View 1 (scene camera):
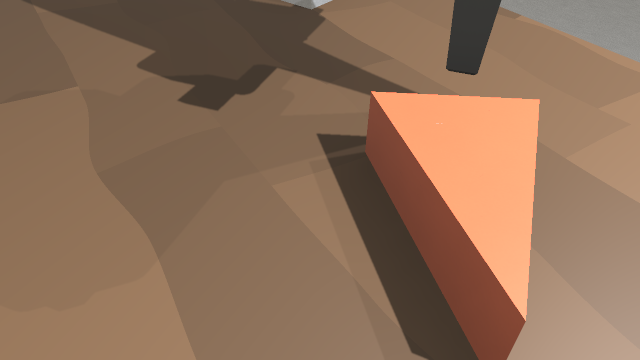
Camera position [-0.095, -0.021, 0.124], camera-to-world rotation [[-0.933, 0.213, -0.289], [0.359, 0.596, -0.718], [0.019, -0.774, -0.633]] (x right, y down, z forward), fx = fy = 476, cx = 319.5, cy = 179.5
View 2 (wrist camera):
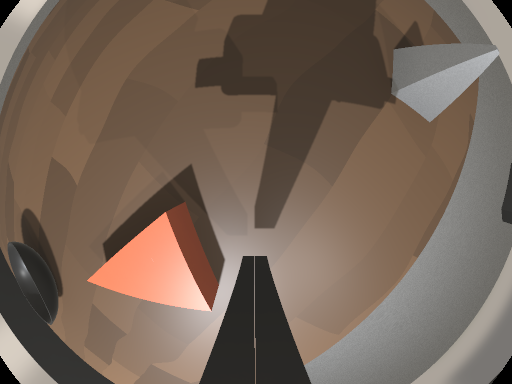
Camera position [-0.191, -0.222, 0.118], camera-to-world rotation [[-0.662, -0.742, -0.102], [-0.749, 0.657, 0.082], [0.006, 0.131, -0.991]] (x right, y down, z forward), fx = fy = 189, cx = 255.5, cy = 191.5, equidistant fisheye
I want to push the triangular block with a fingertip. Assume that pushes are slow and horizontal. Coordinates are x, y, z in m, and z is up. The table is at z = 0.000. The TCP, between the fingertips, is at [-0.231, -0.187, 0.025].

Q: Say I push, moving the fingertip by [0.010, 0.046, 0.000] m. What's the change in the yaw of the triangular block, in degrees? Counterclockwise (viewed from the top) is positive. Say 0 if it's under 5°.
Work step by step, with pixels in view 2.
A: The push goes from [254, 265] to [189, 293].
In view 2, it goes mostly left.
The center of mass is at [153, 264]. Projected to the push's height, it's at [146, 271].
The push's line passes below the center of mass.
Pushing left, below the center of mass, turns it clockwise.
Answer: -18

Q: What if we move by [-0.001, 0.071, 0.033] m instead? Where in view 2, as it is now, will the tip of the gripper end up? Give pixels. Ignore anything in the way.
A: [164, 350]

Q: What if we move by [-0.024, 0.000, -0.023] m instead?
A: [277, 271]

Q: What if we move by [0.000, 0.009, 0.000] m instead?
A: [242, 274]

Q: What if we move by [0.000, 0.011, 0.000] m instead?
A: [240, 276]

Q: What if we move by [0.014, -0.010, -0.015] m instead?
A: [251, 227]
